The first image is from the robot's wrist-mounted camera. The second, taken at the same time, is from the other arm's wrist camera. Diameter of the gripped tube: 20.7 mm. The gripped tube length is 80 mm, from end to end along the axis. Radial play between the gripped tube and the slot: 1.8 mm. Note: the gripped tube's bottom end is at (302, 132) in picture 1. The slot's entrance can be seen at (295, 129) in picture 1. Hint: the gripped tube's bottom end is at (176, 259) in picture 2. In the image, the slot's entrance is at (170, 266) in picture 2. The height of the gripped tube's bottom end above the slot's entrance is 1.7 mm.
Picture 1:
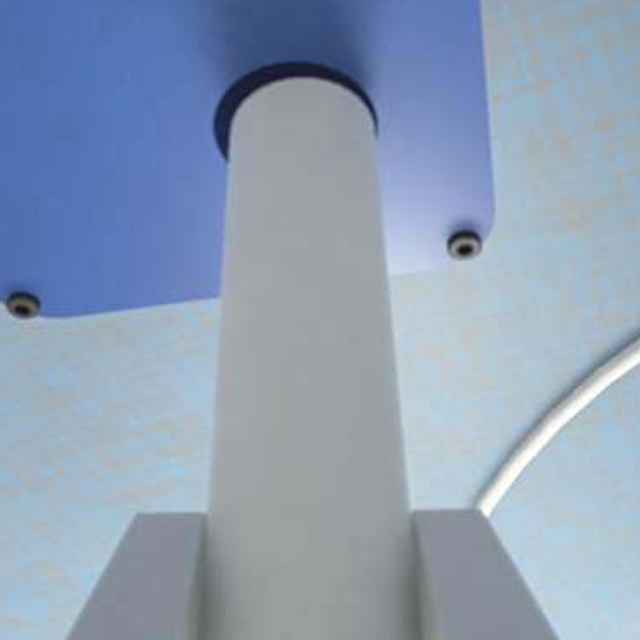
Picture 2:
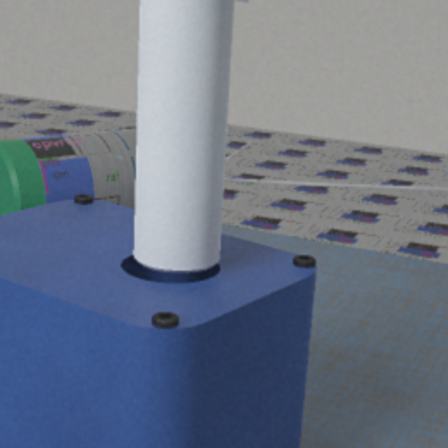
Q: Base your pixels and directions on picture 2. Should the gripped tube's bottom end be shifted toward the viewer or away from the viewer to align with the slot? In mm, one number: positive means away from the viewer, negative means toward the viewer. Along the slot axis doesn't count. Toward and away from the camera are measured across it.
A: 0.2

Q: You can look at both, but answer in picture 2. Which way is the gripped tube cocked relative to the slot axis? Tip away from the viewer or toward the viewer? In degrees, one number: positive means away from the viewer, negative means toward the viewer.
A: 0.2
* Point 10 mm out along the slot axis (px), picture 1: (295, 175)
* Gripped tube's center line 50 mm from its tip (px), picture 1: (307, 424)
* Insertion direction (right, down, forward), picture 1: [-0.01, -0.72, 0.69]
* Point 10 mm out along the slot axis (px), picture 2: (172, 226)
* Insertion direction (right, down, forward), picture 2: [-0.05, 0.93, 0.37]
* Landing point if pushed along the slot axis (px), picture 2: (176, 266)
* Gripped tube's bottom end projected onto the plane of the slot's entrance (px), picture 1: (302, 124)

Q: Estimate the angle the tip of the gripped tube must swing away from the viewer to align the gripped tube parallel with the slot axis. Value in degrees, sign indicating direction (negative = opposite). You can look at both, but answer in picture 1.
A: 0.0
